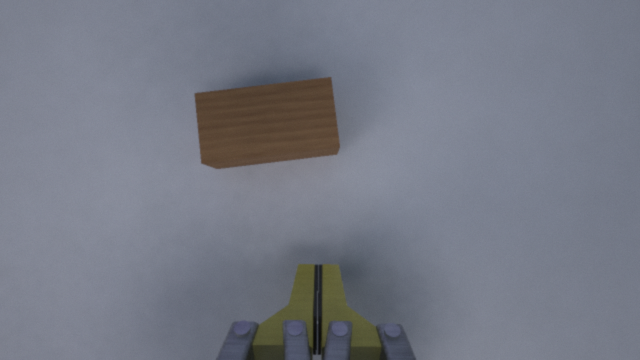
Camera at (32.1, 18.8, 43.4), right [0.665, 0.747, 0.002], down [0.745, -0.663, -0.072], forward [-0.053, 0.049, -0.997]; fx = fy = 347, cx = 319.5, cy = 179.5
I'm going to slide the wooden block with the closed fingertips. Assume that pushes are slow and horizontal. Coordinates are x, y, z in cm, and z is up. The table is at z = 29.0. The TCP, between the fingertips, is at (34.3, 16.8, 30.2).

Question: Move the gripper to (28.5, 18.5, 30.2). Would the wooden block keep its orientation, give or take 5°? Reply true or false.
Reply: false
